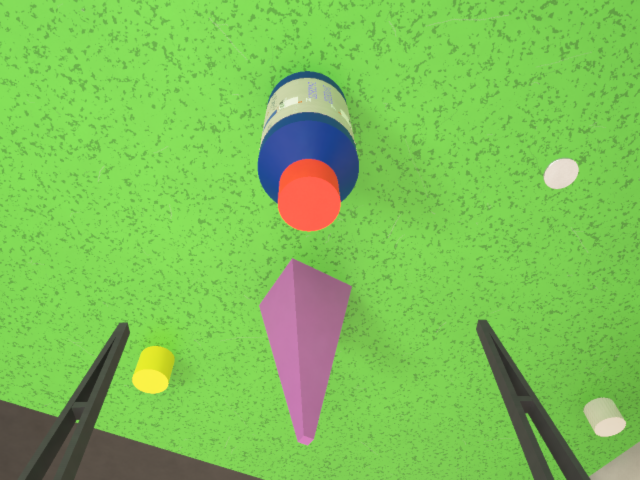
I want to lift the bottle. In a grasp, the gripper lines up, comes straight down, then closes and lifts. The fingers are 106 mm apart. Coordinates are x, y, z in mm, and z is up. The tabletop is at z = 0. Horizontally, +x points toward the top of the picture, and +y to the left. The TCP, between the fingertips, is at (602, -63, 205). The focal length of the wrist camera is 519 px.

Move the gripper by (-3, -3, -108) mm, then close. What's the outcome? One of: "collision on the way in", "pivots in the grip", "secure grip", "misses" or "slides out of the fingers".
secure grip
